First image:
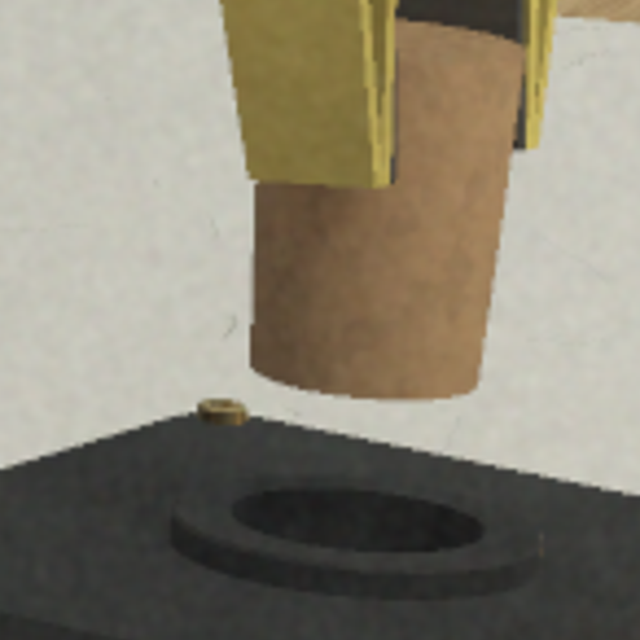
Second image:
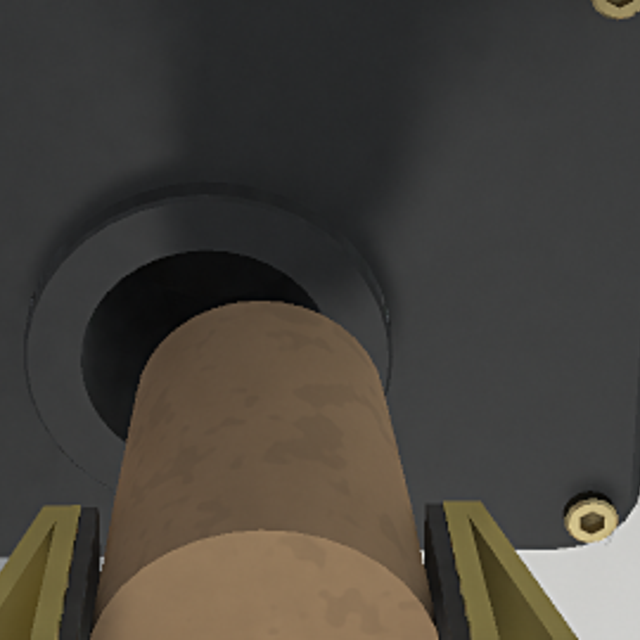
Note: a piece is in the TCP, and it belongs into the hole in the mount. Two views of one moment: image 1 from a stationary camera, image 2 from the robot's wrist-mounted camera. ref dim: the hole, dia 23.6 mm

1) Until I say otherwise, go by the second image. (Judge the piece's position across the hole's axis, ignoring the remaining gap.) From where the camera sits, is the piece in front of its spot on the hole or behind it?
in front

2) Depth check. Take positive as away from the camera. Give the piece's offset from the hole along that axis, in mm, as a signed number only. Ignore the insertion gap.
-3.3

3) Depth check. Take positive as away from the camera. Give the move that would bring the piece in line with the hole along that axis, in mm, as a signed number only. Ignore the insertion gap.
+3.3

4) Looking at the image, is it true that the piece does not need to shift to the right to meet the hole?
Yes
